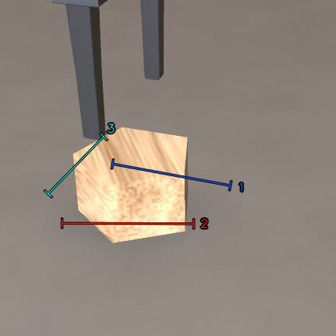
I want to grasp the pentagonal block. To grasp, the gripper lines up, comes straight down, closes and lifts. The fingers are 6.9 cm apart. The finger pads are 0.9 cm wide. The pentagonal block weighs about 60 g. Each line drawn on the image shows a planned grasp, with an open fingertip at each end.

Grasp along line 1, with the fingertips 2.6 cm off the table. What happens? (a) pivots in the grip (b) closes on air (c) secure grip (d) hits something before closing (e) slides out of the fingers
d
